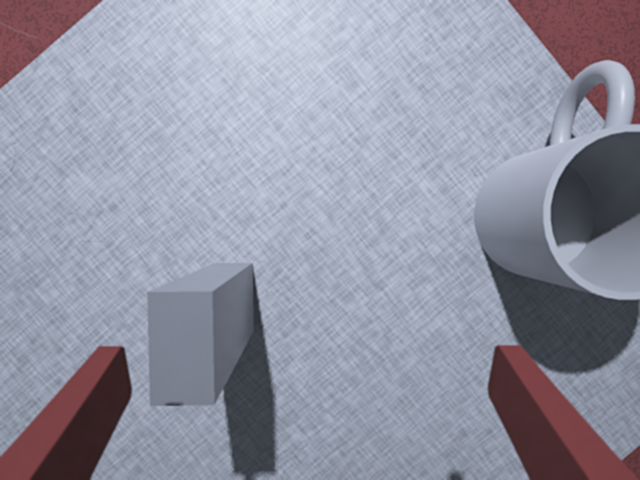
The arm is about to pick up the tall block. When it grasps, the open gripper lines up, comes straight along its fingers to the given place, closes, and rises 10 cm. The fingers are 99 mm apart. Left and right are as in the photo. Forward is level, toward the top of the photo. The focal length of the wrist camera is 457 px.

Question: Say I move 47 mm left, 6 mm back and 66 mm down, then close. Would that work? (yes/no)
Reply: yes
